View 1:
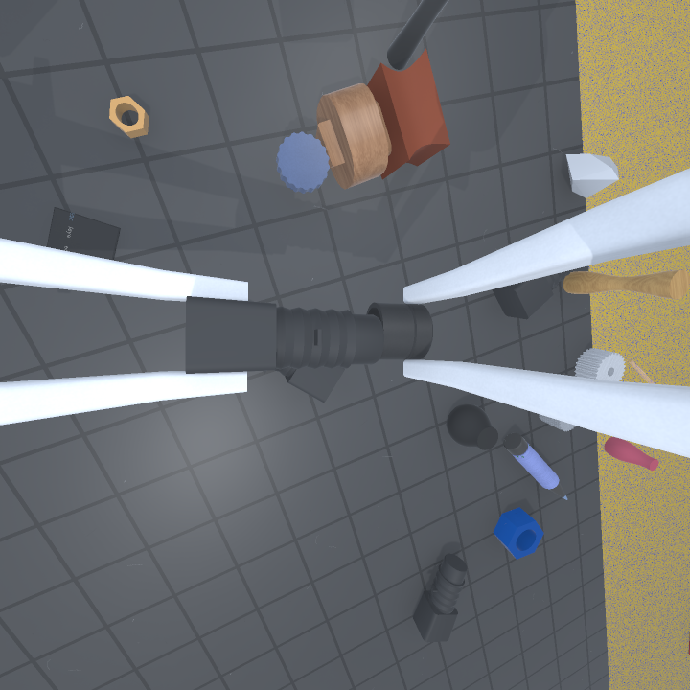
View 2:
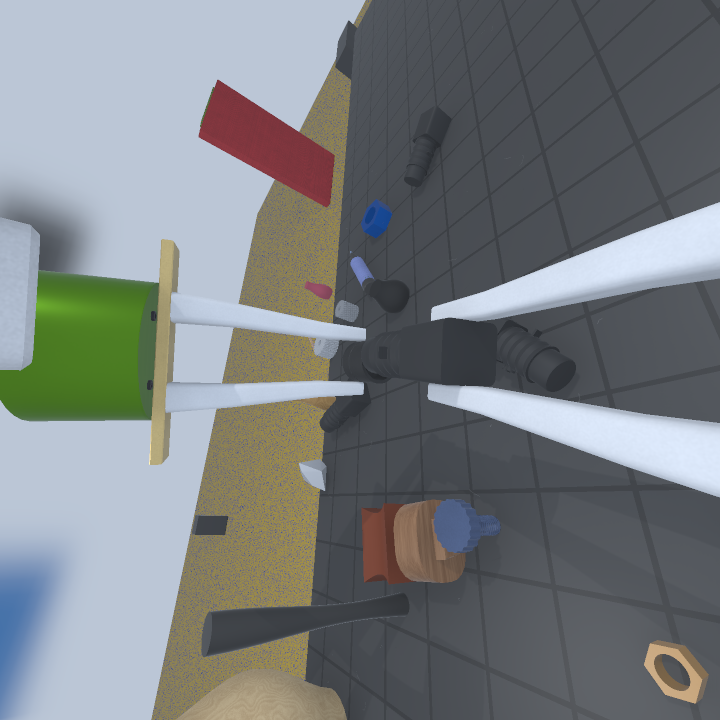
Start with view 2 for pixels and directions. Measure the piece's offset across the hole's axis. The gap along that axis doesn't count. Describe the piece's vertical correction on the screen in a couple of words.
Move it down
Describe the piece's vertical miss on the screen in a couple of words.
Too far up
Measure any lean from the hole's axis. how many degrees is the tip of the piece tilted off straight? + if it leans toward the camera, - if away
-5°
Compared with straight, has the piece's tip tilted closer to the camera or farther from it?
Farther from the camera.
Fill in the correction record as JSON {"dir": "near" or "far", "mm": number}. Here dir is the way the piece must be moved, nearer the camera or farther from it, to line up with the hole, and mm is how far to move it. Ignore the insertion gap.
{"dir": "far", "mm": 3.5}
